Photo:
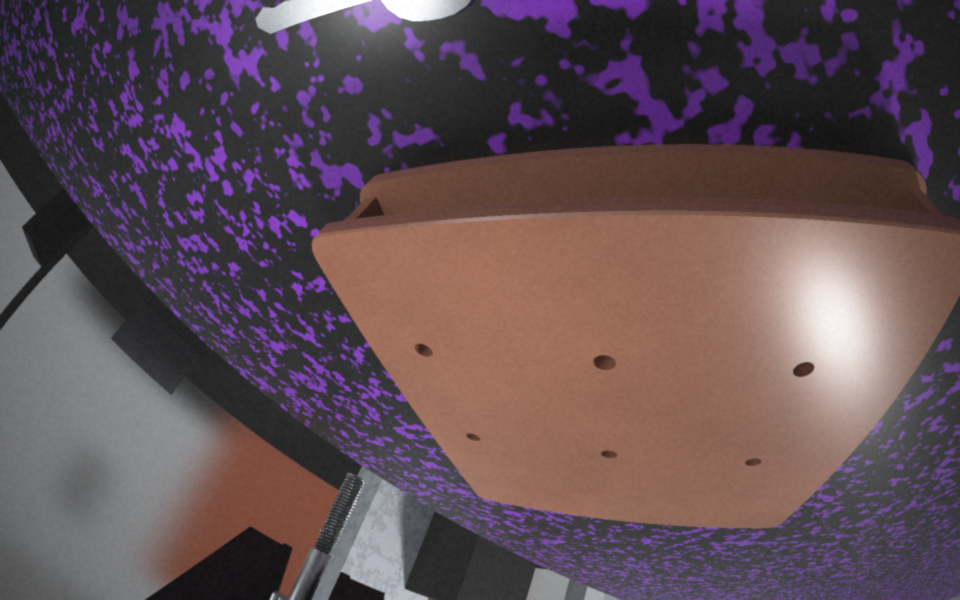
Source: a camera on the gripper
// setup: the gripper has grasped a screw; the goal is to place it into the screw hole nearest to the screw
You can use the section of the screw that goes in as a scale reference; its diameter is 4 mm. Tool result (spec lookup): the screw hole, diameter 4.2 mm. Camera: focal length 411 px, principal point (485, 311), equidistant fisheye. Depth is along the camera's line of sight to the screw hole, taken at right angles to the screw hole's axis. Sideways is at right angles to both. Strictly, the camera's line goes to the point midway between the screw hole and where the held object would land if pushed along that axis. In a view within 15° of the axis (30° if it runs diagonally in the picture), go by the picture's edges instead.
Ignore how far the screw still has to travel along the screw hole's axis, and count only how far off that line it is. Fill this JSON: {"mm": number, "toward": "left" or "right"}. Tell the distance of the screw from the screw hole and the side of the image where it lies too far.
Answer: {"mm": 0.7, "toward": "left"}
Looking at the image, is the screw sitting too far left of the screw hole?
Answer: Yes
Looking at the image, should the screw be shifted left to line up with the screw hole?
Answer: No
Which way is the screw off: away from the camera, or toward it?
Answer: away
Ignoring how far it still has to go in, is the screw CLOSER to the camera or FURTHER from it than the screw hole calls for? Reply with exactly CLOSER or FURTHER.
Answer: FURTHER
